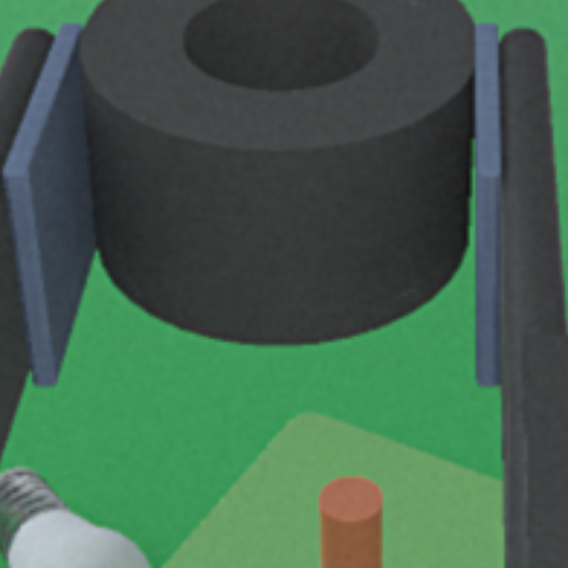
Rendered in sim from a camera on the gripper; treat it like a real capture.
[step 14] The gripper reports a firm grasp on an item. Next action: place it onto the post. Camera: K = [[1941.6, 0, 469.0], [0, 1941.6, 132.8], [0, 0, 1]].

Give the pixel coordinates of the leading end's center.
[284, 227]

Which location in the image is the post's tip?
[351, 498]

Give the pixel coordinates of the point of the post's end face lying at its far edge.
[350, 476]

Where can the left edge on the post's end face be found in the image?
[319, 499]

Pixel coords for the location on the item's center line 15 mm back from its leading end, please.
[282, 98]

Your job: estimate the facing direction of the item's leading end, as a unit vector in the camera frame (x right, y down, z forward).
[-0.04, 0.83, 0.56]

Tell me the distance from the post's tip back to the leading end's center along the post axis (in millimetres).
36.7

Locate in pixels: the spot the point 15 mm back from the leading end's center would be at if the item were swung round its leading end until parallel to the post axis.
[279, 97]

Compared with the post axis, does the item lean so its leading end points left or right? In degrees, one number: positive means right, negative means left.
-1

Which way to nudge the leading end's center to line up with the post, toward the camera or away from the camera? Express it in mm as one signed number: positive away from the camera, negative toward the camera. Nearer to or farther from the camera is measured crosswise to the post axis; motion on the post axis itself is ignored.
0.2
